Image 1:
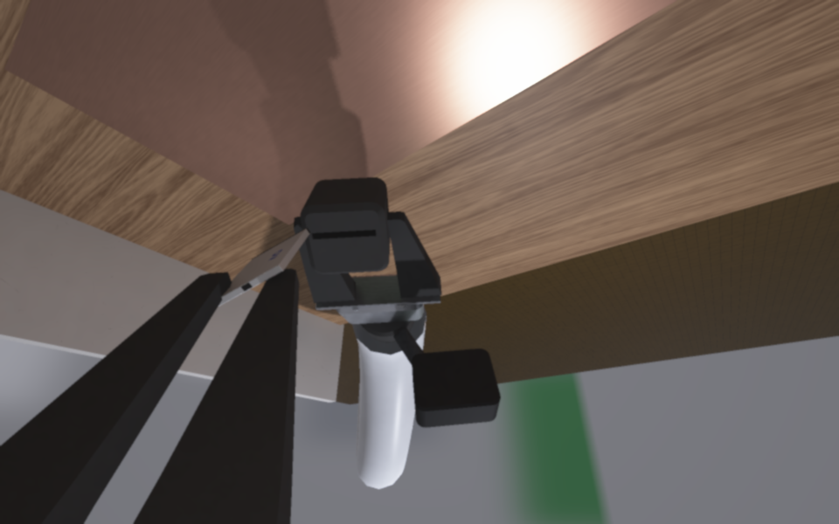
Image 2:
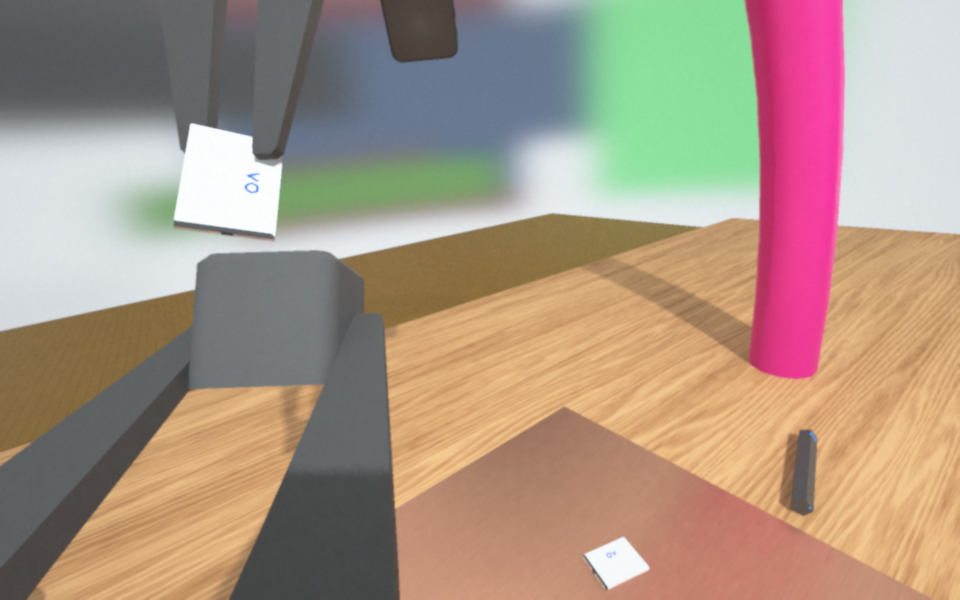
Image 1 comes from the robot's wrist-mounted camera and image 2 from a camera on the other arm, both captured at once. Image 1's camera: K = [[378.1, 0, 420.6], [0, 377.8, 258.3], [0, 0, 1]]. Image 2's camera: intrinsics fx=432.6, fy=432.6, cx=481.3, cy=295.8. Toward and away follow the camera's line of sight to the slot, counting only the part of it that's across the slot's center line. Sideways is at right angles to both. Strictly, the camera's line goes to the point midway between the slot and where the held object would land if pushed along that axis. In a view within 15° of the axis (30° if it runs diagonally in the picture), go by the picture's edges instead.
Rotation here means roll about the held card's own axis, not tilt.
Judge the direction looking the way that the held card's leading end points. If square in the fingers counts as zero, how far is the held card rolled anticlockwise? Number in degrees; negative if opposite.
27
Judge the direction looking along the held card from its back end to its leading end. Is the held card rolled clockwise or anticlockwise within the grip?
anticlockwise
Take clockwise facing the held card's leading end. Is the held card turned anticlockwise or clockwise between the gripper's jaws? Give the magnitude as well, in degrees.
clockwise, 27°
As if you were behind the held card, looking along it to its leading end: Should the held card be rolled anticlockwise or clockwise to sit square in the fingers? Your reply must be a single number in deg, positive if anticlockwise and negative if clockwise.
-27
